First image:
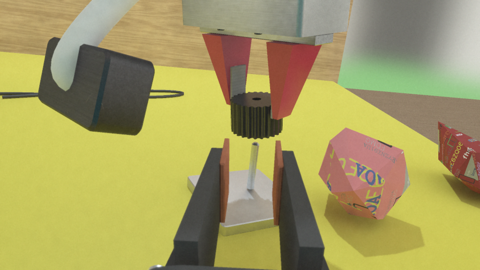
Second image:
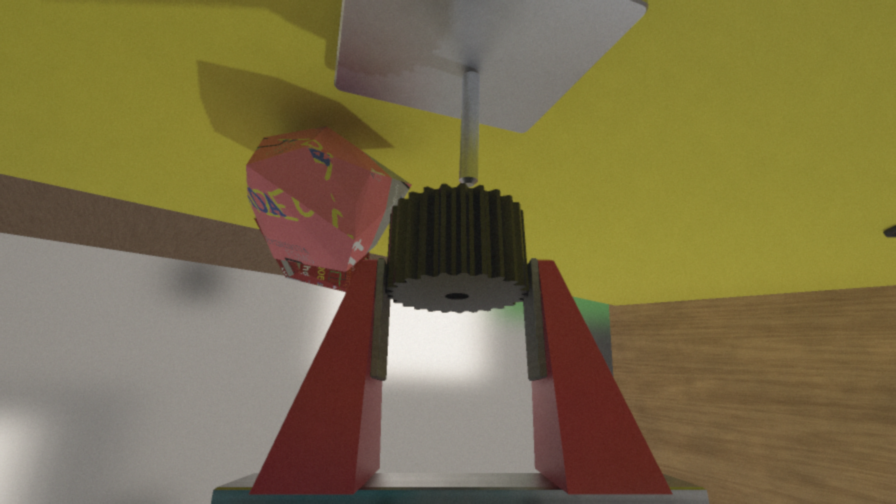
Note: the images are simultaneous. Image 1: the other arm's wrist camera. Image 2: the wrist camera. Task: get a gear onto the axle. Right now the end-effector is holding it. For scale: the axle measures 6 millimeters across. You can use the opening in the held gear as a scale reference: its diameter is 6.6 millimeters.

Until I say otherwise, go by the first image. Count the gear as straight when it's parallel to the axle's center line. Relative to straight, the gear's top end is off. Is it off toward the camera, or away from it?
toward

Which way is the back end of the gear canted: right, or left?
It's canted left.

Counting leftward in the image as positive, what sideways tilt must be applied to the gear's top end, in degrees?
-6°

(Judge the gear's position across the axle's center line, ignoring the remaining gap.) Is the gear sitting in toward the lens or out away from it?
in

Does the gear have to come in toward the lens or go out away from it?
out

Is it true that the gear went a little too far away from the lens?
No
